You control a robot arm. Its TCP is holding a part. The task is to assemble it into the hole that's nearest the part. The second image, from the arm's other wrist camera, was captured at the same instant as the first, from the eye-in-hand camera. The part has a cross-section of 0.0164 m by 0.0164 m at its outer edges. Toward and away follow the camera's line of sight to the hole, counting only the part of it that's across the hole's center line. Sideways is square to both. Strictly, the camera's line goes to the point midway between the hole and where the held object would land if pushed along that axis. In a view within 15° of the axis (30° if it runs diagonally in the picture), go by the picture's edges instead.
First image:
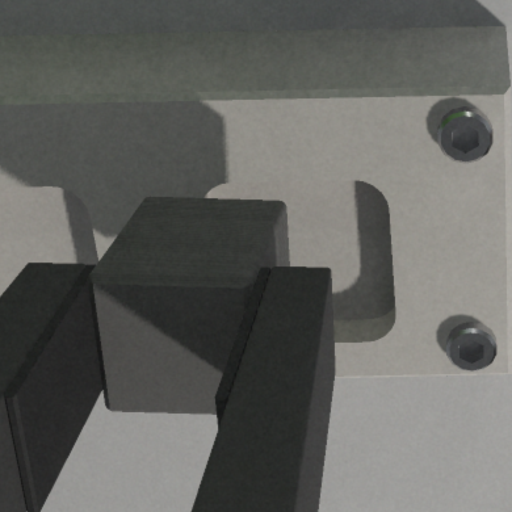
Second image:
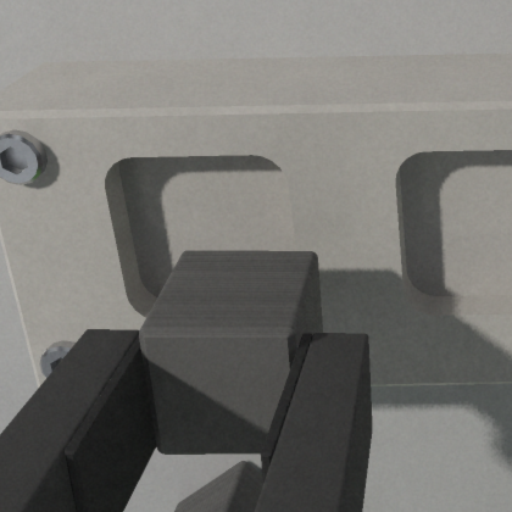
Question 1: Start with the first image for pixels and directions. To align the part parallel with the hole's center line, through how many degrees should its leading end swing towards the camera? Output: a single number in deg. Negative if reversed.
1
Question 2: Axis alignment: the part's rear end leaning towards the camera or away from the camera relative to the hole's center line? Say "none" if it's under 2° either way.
none
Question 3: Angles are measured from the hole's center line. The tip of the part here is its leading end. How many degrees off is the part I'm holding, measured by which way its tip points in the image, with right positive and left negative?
2°
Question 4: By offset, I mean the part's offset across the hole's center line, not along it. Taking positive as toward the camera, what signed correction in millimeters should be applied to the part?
-2.1 mm
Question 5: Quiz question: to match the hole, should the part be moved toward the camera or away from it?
Away from it
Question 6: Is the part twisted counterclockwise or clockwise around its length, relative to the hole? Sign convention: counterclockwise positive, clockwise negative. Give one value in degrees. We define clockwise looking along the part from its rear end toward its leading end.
-2
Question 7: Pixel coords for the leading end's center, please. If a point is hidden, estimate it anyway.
(221, 259)
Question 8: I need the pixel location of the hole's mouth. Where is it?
(300, 265)
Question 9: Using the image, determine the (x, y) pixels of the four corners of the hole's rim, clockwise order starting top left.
(196, 183), (387, 179), (397, 341), (219, 345)
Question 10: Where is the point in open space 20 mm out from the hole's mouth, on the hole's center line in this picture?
(275, 351)
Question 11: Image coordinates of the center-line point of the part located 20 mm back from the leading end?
(175, 348)
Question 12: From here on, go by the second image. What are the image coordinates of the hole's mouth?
(205, 241)
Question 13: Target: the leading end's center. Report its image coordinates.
(256, 307)
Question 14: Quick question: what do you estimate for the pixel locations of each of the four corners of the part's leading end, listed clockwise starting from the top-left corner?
(189, 253), (312, 254), (319, 357), (203, 357)
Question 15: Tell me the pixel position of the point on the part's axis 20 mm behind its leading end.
(223, 395)
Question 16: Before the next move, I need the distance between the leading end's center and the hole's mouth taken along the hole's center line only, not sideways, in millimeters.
8.4 mm
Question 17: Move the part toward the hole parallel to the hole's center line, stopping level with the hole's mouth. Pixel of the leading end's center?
(269, 278)
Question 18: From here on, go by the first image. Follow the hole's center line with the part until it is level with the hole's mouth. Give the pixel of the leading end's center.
(234, 227)
